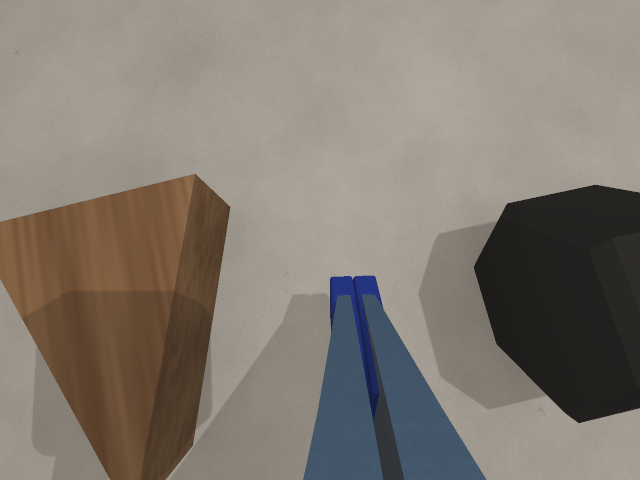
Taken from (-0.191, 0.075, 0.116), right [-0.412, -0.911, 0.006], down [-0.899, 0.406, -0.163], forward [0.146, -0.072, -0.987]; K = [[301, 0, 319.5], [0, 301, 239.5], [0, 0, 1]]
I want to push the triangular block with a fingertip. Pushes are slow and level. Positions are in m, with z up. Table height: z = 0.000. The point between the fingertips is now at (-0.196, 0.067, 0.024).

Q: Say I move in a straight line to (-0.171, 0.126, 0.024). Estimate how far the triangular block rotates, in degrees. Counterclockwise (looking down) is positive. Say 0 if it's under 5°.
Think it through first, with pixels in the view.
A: The push goes from (351, 294) to (137, 297).
In the view, it goes mostly left.
The center of mass is at (138, 294). Projected to the push's height, it's at (125, 295).
The push's line passes through the center of mass.
Pushing left, through the center of mass, slides it with almost no turn.
Answer: 0

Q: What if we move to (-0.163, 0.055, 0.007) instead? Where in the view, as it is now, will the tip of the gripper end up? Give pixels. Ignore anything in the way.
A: (338, 198)

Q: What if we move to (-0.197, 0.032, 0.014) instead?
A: (441, 253)

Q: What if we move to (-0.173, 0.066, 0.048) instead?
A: (323, 202)

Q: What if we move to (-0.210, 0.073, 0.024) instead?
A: (351, 345)

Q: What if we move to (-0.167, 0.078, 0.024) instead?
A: (279, 223)
